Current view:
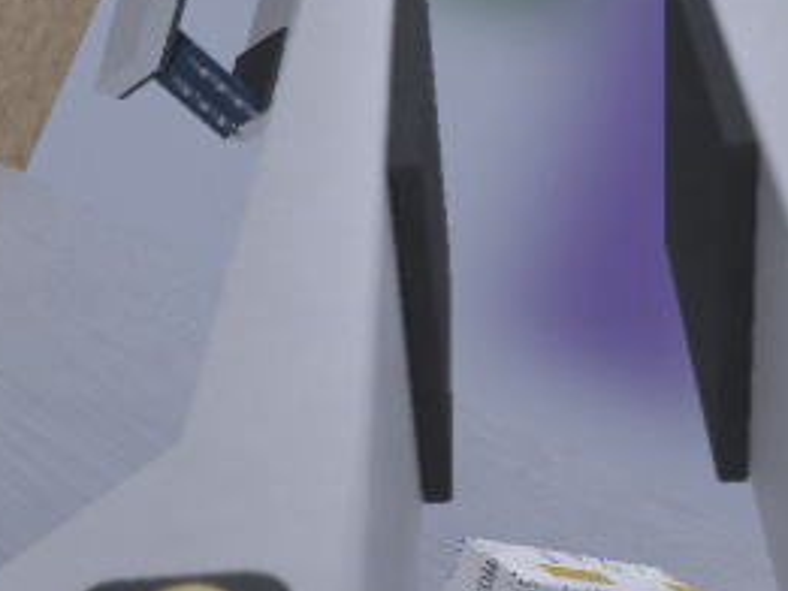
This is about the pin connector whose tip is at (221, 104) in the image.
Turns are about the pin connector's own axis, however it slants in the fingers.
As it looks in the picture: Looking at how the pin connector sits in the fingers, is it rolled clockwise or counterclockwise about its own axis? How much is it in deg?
19° clockwise
